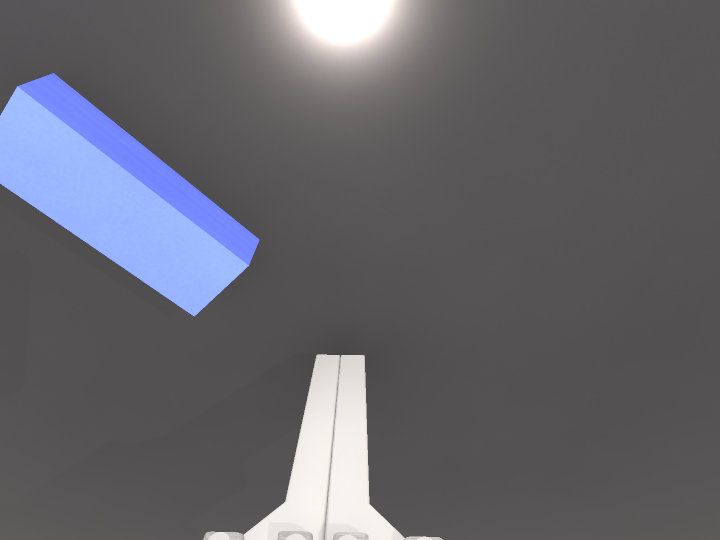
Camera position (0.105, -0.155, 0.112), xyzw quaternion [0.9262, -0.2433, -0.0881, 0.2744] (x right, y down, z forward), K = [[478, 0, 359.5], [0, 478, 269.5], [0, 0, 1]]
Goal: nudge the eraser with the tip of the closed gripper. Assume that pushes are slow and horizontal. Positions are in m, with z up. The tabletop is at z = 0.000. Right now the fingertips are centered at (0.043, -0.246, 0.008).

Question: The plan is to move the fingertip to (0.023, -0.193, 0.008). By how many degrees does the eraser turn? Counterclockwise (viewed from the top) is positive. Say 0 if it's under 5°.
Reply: -12

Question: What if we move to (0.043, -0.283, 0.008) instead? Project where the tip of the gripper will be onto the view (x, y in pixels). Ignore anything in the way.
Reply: (397, 448)

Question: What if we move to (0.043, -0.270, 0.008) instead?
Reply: (380, 426)
